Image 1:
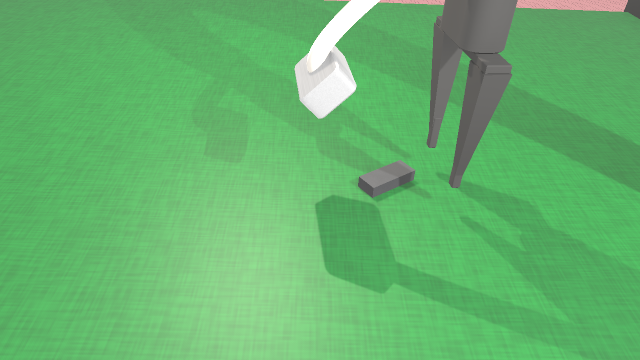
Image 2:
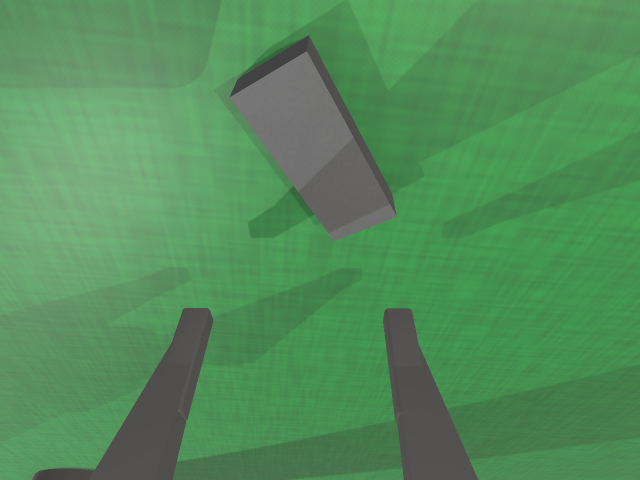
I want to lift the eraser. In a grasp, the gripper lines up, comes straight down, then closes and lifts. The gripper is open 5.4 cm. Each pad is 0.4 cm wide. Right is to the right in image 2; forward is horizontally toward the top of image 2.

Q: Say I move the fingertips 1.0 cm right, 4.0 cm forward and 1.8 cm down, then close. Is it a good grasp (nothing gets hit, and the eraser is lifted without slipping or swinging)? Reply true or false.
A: true

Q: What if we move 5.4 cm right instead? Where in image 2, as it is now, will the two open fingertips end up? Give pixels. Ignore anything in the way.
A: (381, 316) and (556, 317)

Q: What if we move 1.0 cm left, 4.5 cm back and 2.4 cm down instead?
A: (220, 329) and (342, 329)

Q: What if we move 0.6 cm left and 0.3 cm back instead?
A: (196, 319) and (364, 320)

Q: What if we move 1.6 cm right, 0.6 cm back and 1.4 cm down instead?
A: (270, 291) and (423, 291)

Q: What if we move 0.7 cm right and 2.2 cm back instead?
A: (244, 351) and (396, 351)

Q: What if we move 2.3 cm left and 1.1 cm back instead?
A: (150, 331) and (311, 332)
